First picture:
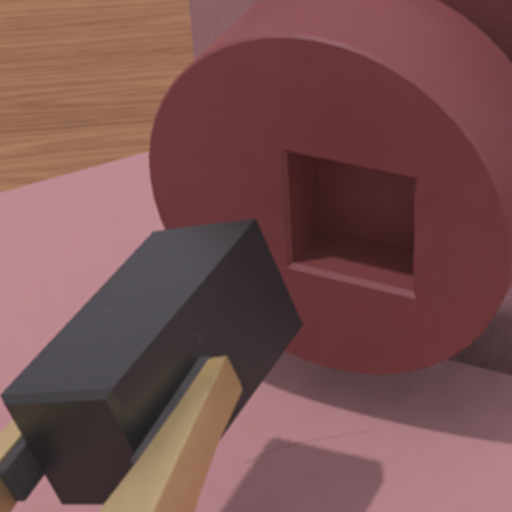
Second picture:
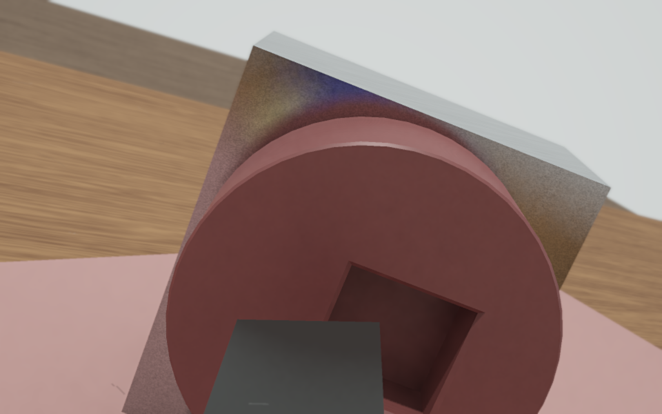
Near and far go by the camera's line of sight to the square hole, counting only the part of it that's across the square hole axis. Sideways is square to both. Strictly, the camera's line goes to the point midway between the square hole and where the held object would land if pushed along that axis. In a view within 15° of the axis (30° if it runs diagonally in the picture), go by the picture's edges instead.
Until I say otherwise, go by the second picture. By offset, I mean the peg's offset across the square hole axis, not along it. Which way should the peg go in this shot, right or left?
It should go right.

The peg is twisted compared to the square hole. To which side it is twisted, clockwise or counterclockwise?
Counterclockwise

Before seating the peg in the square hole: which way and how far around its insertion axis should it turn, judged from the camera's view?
clockwise 21°

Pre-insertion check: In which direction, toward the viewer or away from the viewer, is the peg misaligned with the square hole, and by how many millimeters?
Toward the viewer, 4.0 mm

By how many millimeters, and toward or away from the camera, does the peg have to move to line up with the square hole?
4.0 mm away from the camera.
